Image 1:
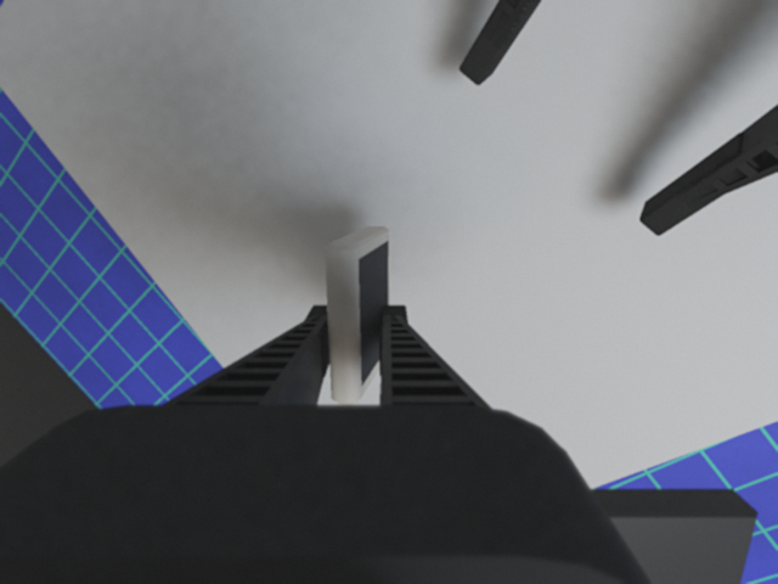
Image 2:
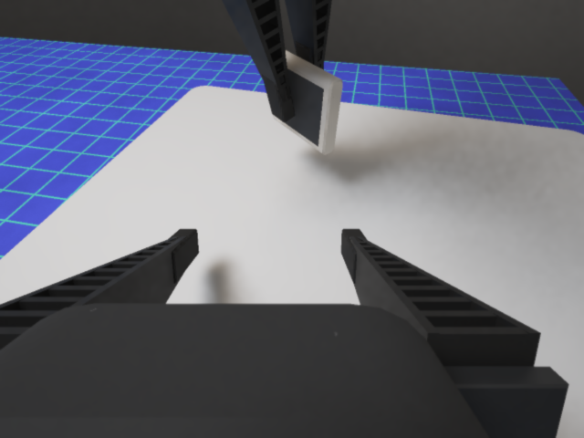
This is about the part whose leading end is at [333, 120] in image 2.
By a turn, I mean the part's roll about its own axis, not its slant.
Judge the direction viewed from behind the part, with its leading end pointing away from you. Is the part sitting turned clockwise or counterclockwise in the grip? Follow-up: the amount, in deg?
counterclockwise, 14°

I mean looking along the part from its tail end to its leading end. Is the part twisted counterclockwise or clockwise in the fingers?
counterclockwise

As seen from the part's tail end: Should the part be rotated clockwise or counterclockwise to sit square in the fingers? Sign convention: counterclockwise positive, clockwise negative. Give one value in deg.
-14
